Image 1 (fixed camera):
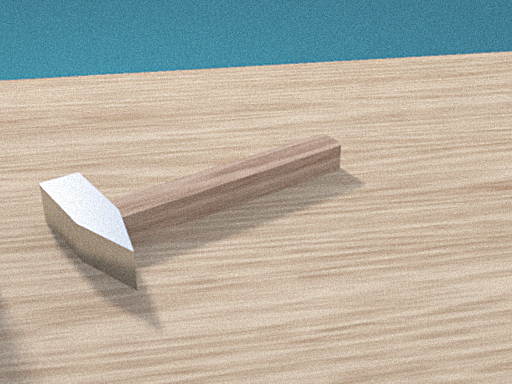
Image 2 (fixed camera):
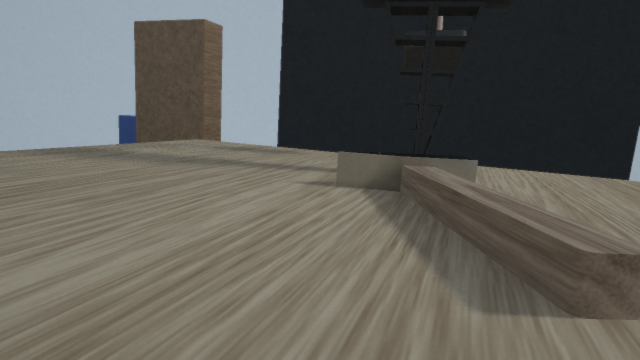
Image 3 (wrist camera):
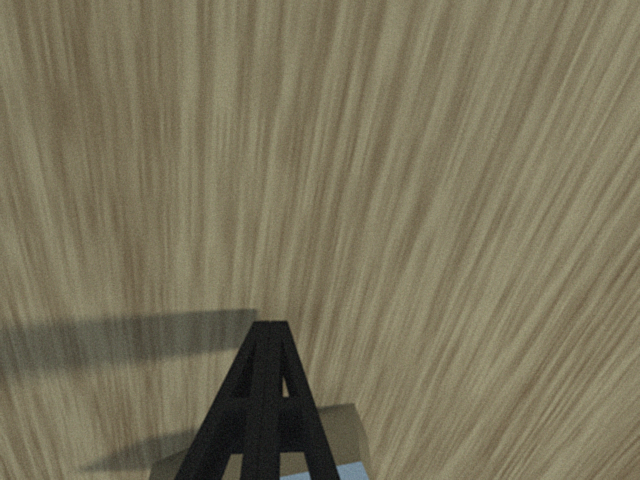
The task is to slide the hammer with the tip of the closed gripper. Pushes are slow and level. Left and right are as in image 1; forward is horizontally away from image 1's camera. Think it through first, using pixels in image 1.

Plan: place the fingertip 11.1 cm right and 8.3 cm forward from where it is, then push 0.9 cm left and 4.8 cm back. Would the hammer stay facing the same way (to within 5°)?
Center of mass: [104, 218]
Path: [207, 170] to [185, 213]
Looking along the push, its line passes 3.6 cm left of the center of mass.
Pushing on the left turns it clockwise.
Answer: No.
